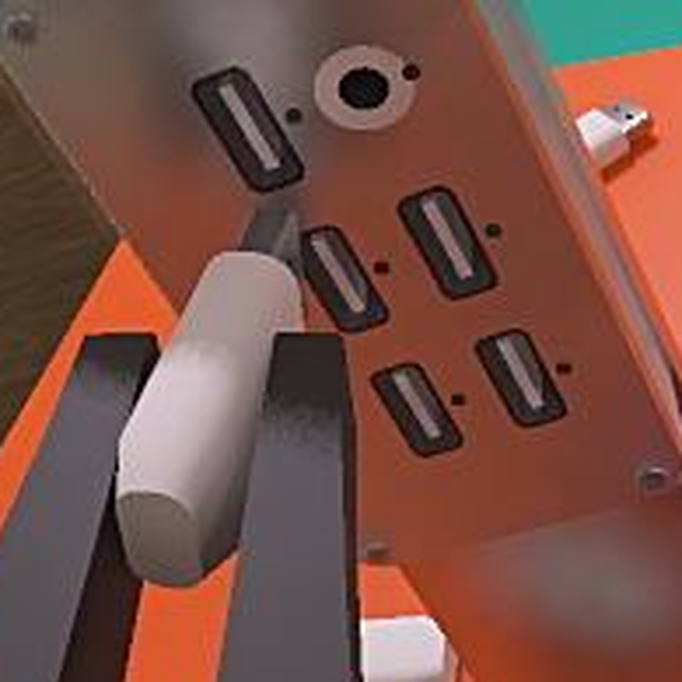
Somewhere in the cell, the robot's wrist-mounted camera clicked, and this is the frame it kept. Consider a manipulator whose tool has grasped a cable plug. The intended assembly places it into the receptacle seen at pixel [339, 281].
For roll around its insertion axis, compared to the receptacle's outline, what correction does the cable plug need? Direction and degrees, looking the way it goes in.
Counterclockwise 19.6°
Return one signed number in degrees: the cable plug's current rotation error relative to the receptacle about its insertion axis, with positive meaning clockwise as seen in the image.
19.6
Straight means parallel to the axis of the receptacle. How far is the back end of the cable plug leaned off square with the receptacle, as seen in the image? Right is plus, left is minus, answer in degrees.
-12.2°
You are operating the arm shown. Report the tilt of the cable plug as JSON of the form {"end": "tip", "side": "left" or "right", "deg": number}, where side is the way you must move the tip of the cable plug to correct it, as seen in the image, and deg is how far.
{"end": "tip", "side": "left", "deg": 12.2}
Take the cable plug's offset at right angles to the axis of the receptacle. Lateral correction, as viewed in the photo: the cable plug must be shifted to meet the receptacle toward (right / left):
Right
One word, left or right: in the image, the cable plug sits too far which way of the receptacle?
left
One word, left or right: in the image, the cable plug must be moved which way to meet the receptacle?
right
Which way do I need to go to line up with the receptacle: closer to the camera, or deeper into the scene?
Deeper into the scene.
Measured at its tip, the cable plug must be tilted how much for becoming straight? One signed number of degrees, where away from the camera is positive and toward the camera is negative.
-1.9°
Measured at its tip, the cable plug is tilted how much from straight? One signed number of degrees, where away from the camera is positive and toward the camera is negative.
+1.9°
